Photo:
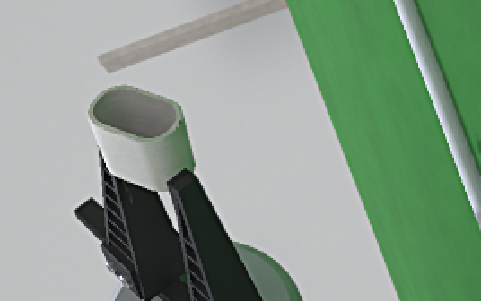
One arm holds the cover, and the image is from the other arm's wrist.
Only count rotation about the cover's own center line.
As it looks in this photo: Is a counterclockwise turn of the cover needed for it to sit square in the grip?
no

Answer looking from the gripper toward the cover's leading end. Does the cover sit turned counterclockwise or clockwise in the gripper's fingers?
clockwise

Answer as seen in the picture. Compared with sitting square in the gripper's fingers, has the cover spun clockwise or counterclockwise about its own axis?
counterclockwise
